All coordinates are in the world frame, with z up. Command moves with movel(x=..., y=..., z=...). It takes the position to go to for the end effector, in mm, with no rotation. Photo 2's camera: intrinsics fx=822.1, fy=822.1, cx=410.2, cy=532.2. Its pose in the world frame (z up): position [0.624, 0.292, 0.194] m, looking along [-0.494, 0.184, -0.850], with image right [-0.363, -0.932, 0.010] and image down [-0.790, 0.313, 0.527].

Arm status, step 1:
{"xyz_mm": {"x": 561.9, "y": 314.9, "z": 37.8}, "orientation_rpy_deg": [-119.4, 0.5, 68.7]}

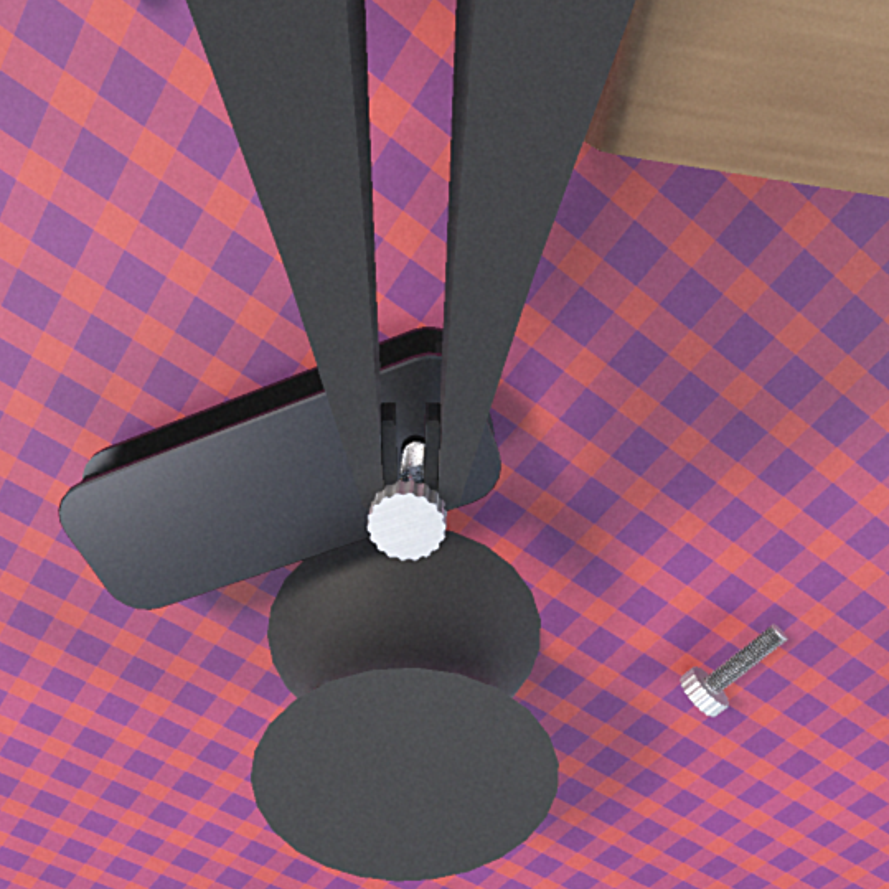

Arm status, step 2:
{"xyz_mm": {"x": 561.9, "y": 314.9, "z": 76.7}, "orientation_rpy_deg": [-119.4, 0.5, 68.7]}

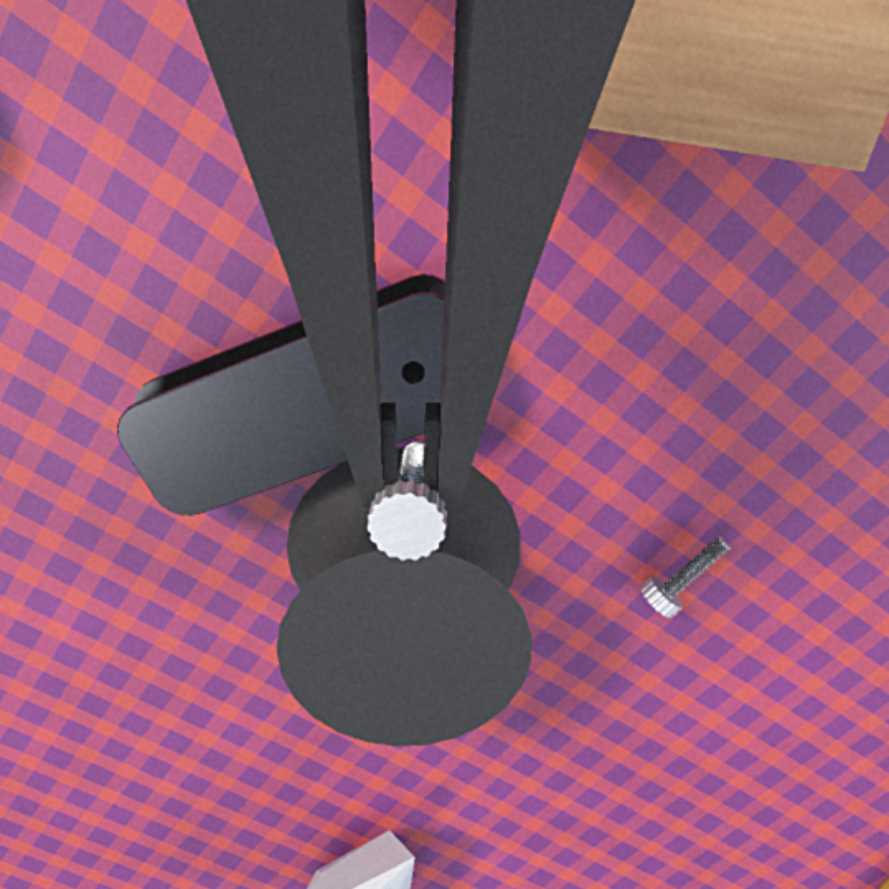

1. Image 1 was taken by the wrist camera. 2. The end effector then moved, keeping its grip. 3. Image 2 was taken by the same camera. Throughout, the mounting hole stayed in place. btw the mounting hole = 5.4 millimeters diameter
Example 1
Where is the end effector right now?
{"x": 561.9, "y": 314.9, "z": 76.7}
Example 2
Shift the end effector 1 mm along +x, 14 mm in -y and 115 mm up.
movel(x=562.9, y=300.9, z=191.7)
